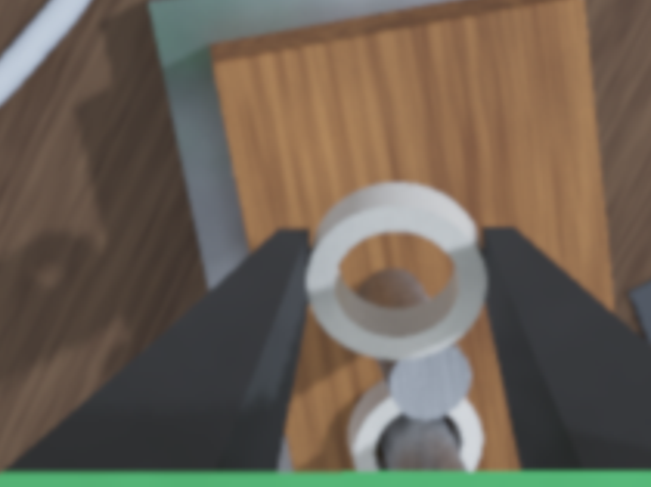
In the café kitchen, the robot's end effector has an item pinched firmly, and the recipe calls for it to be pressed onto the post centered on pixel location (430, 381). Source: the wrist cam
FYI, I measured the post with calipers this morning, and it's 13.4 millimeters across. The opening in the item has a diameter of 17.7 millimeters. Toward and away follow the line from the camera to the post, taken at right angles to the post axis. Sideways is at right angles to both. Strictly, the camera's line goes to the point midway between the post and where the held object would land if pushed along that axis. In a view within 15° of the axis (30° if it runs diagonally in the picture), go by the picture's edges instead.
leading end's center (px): [396, 258]
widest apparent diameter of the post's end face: 84 px
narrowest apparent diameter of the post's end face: 73 px
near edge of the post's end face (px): [412, 348]
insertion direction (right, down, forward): [-0.20, -0.20, 0.96]
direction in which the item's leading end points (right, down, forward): [0.01, -0.37, 0.93]
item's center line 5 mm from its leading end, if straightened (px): [403, 271]
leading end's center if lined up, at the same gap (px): [439, 399]
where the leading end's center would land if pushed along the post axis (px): [388, 245]
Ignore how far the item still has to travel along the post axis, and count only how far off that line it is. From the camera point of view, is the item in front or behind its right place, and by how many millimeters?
In front, 24 mm
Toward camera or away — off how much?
24 mm toward the camera.
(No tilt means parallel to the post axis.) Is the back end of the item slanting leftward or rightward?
It slants leftward.
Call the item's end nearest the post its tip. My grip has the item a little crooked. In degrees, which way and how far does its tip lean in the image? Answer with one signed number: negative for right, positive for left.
-15°
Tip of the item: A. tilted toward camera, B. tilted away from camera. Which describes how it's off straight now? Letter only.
A
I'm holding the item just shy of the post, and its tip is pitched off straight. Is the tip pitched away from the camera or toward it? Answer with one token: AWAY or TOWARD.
TOWARD
